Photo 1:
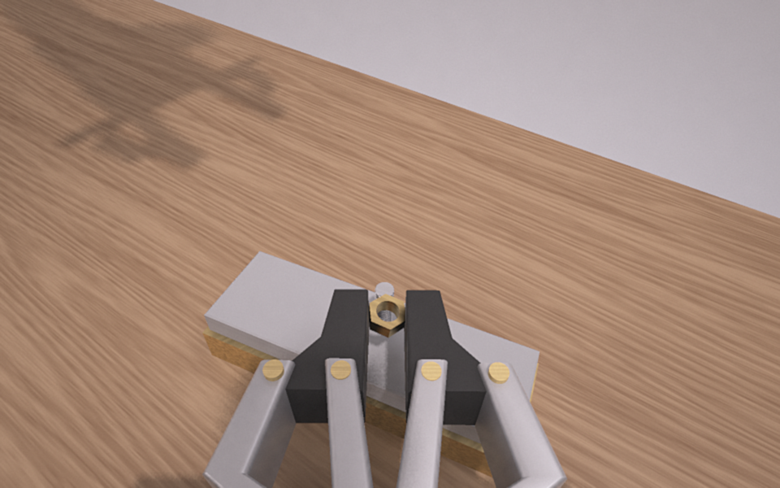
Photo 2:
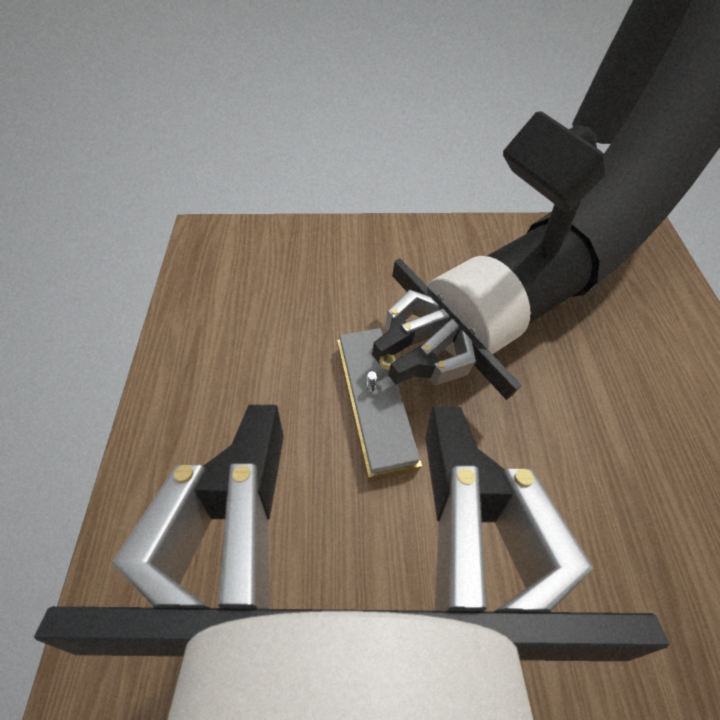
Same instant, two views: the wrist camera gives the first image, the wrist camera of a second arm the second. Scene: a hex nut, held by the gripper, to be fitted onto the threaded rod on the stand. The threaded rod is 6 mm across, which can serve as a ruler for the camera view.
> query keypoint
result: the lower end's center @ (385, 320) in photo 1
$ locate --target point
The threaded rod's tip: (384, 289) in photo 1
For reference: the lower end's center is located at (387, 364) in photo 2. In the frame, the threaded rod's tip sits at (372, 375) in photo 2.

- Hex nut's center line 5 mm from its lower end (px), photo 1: (387, 311)
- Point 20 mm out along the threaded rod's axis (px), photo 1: (387, 242)
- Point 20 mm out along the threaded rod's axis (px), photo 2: (373, 360)
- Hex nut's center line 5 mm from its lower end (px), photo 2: (388, 359)
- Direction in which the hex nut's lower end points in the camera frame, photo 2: [-0.05, 0.60, 0.79]
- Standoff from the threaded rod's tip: 2.0 mm
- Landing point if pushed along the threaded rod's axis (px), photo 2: (387, 365)
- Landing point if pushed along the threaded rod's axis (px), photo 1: (385, 324)
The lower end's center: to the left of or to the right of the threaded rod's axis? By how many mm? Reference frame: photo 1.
0.9 mm right
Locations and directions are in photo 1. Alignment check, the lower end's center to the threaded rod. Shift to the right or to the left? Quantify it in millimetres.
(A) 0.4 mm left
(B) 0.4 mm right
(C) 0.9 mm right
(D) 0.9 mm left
D
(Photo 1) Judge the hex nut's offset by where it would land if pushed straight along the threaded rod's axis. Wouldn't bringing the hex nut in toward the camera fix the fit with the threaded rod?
No
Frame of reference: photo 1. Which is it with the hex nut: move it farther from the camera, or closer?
Move it farther from the camera, 12.8 mm.
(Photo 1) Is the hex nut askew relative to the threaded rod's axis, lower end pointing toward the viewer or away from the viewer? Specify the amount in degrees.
6° away
